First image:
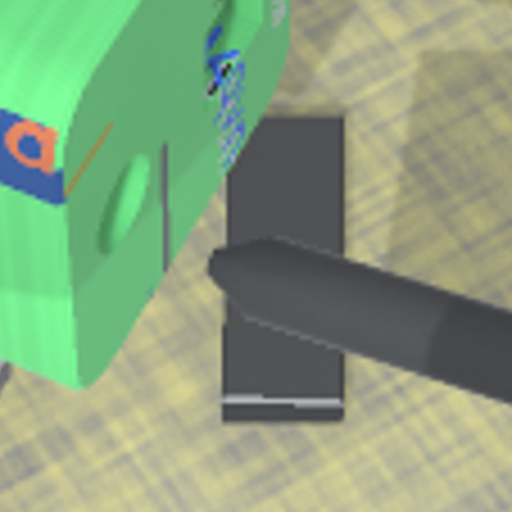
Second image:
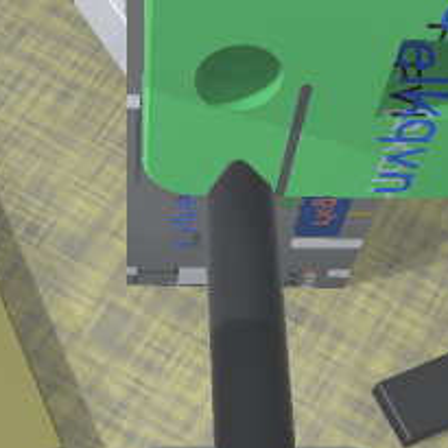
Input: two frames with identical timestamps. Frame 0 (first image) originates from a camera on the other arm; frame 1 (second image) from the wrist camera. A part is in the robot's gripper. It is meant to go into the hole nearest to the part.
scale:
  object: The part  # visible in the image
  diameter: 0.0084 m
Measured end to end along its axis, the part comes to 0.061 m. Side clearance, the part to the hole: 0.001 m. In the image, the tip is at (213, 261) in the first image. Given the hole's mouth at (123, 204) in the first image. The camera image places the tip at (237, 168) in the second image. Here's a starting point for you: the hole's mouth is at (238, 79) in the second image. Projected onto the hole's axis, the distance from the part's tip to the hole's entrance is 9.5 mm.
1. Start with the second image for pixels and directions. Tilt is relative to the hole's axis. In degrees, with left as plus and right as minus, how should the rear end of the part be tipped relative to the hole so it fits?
+2°

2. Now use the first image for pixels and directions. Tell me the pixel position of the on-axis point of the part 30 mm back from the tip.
(504, 355)

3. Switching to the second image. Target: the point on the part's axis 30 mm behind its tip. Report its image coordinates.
(250, 385)

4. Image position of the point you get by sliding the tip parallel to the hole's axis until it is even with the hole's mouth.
(236, 102)

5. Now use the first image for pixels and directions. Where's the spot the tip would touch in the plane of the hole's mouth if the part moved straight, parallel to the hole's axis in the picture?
(125, 226)

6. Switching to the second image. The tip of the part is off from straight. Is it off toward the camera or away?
away

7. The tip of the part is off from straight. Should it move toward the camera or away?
toward

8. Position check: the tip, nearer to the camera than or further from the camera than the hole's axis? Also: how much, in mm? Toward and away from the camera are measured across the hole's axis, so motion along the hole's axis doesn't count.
further, 4 mm

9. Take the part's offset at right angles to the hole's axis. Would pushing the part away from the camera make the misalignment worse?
Yes

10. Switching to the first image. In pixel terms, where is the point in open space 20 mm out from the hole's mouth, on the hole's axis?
(312, 281)

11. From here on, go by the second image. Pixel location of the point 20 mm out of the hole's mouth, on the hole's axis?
(241, 226)

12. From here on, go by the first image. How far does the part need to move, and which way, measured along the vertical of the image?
2 mm toward the top

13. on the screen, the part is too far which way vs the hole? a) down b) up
a
